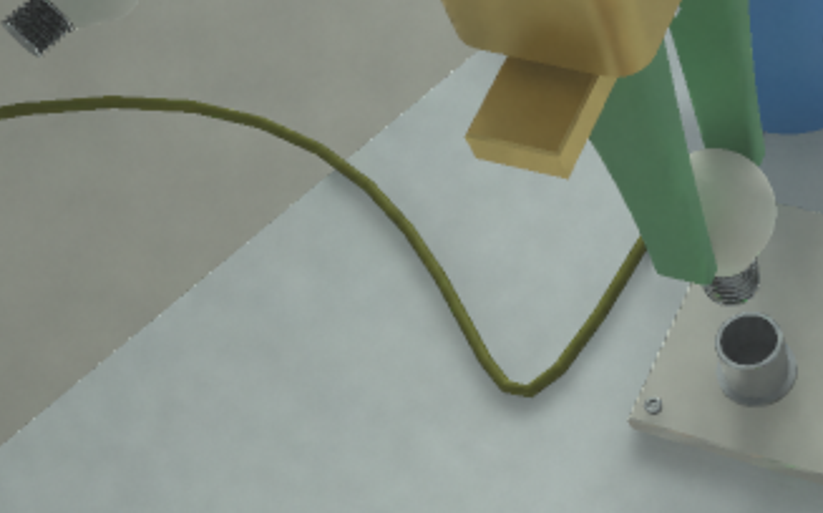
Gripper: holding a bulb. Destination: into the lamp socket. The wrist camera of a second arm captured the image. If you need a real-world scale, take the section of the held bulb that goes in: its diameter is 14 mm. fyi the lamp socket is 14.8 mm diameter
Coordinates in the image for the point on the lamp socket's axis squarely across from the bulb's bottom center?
x=733, y=283

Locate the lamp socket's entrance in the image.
x=748, y=340

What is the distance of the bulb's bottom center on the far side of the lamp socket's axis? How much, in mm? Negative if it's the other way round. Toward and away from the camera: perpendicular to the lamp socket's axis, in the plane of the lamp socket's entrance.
0.2

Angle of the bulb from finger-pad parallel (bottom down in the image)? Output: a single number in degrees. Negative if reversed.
-1

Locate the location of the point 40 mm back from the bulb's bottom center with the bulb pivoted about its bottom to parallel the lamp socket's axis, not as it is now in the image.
x=702, y=177

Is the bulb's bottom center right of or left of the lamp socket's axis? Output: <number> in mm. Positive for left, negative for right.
0.3

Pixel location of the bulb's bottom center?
x=731, y=282

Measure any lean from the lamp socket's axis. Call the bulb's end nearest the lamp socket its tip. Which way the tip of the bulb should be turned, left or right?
It should be turned to the right.

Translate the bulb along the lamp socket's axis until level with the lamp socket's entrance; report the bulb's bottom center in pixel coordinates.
x=747, y=339

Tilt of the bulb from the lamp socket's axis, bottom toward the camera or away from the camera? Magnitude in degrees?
away, 3 deg

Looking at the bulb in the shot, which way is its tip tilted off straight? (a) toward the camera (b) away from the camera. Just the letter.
b

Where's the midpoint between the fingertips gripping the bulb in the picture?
x=712, y=212
